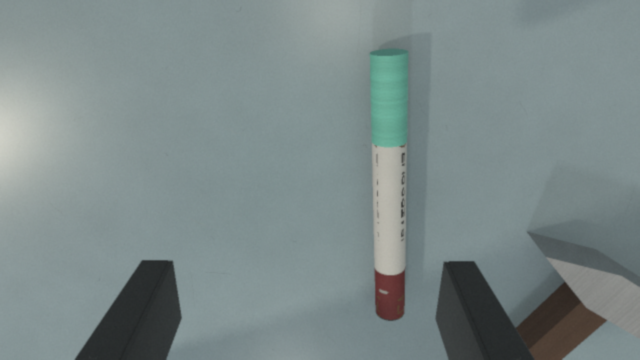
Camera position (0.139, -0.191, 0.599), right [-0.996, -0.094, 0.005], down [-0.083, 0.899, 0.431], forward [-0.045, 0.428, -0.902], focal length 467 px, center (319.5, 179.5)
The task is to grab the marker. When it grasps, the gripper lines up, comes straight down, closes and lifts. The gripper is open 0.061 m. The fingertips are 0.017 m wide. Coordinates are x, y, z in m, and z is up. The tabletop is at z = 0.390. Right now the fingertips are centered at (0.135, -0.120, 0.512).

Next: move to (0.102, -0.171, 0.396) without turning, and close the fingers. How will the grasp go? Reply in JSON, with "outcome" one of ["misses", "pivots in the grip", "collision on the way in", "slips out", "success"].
{"outcome": "misses"}
